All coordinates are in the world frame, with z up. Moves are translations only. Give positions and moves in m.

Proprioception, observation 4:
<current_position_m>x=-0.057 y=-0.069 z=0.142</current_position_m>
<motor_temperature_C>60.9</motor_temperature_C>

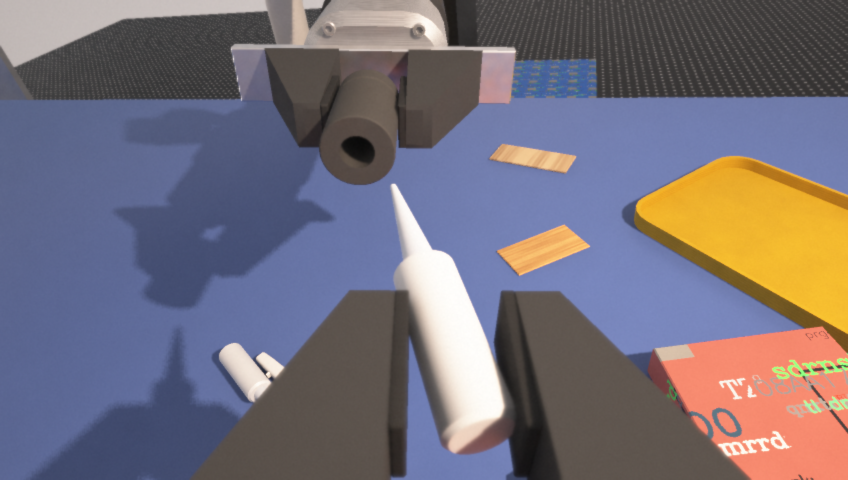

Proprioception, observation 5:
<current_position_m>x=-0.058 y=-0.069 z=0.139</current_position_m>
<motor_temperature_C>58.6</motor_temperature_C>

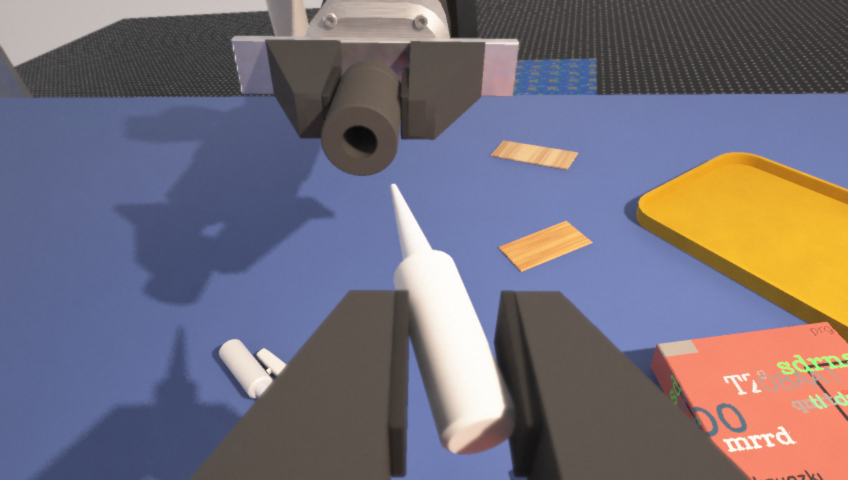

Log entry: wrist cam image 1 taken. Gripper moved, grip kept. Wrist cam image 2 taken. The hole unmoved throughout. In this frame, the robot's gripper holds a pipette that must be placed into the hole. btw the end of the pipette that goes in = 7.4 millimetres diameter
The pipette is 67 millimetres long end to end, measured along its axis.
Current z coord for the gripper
0.139 m

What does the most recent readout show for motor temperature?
58.6 C

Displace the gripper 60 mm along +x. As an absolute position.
x=0.002 y=-0.069 z=0.139

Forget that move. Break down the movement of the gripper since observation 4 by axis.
x=-0.001 y=0.000 z=-0.003
